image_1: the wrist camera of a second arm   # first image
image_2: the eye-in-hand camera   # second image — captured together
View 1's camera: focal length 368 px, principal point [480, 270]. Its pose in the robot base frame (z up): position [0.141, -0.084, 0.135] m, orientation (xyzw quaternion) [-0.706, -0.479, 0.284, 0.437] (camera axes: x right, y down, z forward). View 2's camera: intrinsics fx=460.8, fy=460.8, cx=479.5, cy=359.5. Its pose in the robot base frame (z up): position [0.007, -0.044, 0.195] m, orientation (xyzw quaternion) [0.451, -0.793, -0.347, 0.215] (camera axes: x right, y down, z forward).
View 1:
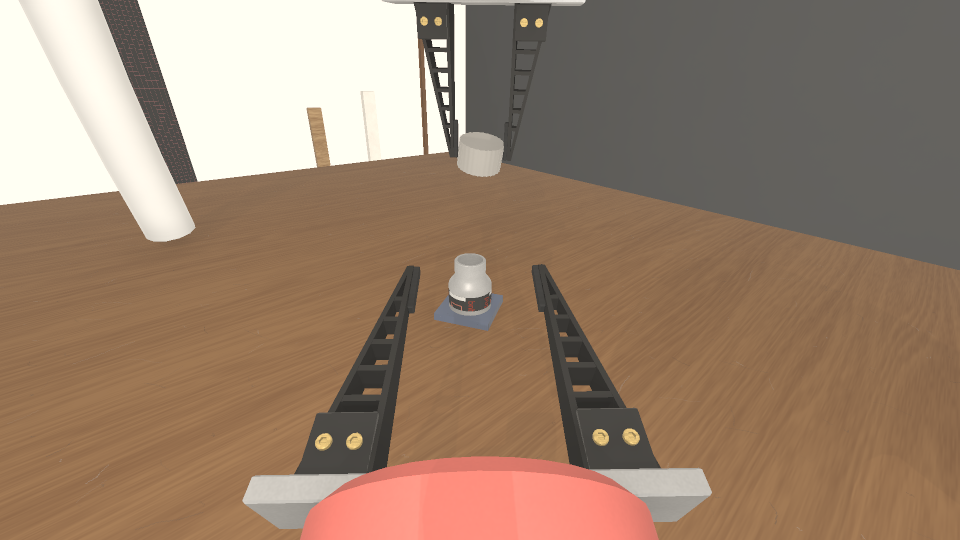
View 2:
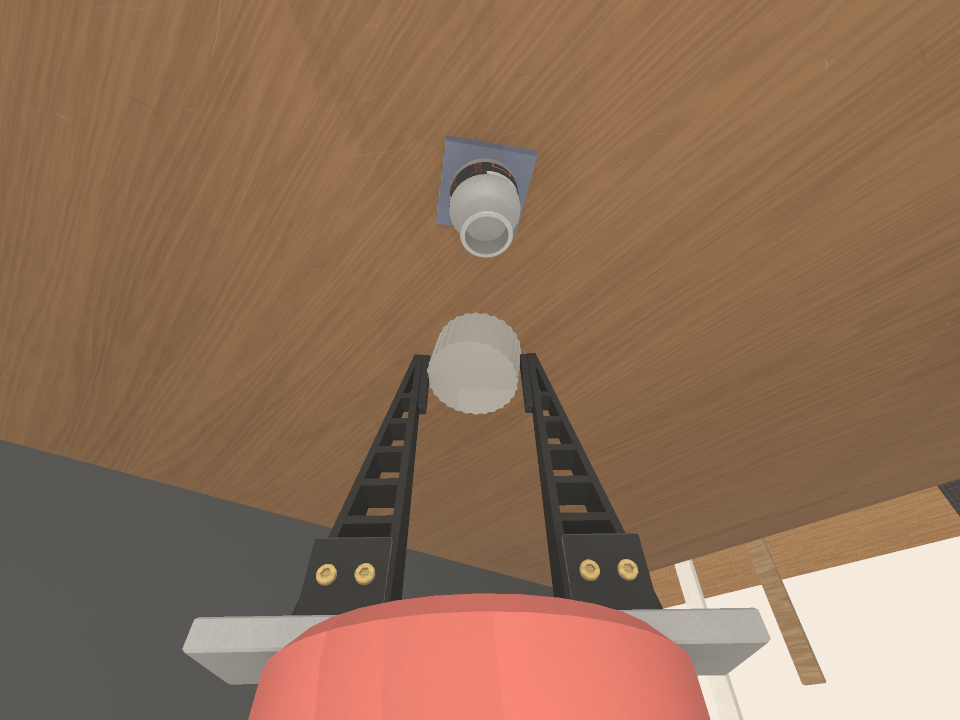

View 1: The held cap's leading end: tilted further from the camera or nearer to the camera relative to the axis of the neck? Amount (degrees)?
14 degrees further

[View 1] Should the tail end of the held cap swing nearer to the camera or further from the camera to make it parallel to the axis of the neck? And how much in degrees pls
14 degrees further

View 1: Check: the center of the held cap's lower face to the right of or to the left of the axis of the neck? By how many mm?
5.3 mm right

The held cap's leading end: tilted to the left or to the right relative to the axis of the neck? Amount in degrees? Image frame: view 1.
7 degrees left
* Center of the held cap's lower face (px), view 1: [478, 166]
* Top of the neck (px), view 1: [470, 259]
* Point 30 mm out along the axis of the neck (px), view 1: [470, 223]
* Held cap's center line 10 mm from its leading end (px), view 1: [480, 152]
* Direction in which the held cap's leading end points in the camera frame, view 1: [-0.14, 0.74, 0.65]
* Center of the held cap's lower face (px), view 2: [479, 349]
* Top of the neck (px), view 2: [486, 236]
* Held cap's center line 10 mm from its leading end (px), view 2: [475, 365]
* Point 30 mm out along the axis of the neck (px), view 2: [489, 276]
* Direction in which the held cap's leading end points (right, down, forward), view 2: [0.12, -0.57, 0.81]
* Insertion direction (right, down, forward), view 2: [-0.03, -0.75, 0.67]
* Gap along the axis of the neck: 71.8 mm
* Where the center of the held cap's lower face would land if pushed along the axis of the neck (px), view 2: [474, 235]
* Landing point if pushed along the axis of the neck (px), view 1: [477, 260]

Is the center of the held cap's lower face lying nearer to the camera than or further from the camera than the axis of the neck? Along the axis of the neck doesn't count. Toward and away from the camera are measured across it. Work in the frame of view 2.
Nearer

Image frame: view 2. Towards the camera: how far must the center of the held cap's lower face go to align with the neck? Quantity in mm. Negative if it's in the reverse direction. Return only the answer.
-0.8
